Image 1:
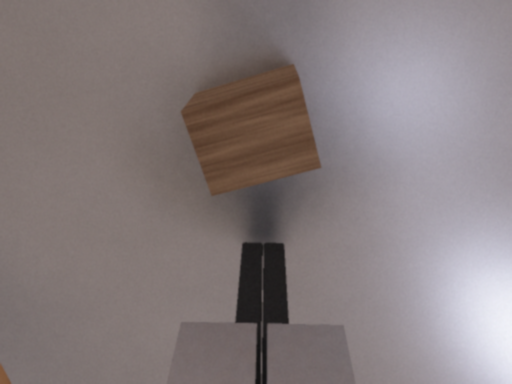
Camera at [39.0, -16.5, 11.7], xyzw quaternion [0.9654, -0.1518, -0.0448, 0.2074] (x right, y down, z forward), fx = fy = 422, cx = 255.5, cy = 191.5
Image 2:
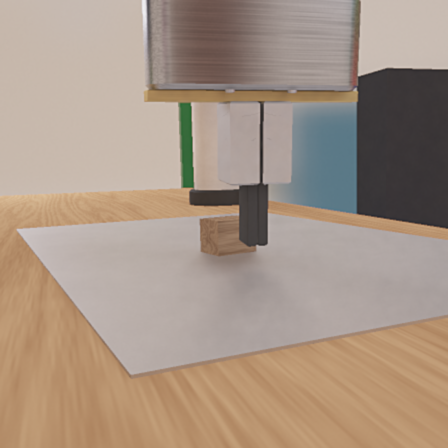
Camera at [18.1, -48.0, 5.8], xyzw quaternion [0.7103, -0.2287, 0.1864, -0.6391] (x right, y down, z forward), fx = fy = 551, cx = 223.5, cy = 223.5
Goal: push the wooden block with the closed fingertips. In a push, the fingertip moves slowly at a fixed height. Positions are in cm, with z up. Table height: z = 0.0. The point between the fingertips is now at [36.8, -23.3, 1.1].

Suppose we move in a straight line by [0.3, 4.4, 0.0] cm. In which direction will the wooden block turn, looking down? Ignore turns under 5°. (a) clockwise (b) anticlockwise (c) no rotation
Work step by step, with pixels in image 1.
The push goes from [262, 262] to [220, 121].
In image 1, it goes mostly up.
The center of mass is at [254, 127].
The push's line passes left of the center of mass.
Pushing up, left of the center of mass, turns it clockwise.
Answer: a

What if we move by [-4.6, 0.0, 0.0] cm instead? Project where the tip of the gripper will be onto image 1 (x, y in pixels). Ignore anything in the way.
[124, 298]

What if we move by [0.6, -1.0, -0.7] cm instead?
[288, 269]
